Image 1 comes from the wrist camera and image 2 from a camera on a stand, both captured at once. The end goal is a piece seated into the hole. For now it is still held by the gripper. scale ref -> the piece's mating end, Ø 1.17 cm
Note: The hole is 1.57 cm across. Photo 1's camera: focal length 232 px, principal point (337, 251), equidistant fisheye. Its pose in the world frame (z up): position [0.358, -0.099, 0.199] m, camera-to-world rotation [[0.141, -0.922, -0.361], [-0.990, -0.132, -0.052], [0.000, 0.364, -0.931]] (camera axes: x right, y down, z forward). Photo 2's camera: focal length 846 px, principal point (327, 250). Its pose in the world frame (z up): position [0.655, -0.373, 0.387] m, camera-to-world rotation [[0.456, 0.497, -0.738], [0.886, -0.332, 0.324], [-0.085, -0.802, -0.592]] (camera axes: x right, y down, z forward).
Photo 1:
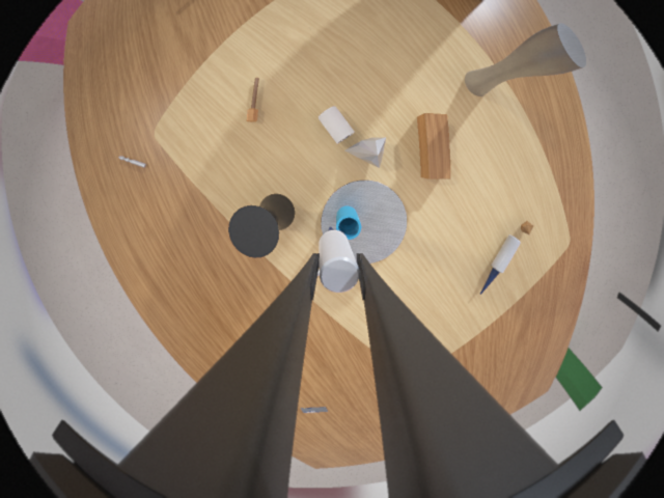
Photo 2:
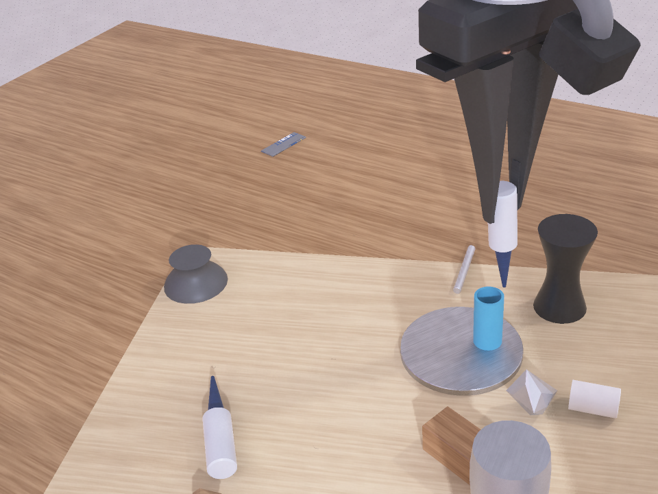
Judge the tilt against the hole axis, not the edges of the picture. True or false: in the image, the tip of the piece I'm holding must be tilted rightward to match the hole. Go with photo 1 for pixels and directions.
True
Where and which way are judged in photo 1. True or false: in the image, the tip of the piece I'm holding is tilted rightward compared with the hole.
False
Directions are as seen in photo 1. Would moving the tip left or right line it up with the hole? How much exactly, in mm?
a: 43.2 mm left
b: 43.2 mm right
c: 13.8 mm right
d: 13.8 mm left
c
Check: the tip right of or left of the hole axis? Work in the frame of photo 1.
left
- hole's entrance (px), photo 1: (348, 227)
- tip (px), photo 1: (330, 228)
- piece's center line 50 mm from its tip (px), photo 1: (335, 252)
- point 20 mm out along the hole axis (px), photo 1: (350, 235)
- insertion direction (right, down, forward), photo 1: [0.00, -0.36, 0.93]
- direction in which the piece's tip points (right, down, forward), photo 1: [-0.08, -0.36, 0.93]
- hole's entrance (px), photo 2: (489, 295)
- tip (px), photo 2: (504, 286)
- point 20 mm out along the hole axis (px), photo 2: (490, 271)
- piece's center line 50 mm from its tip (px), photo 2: (502, 226)
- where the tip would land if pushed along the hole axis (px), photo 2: (504, 286)
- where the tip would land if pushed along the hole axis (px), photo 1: (330, 228)
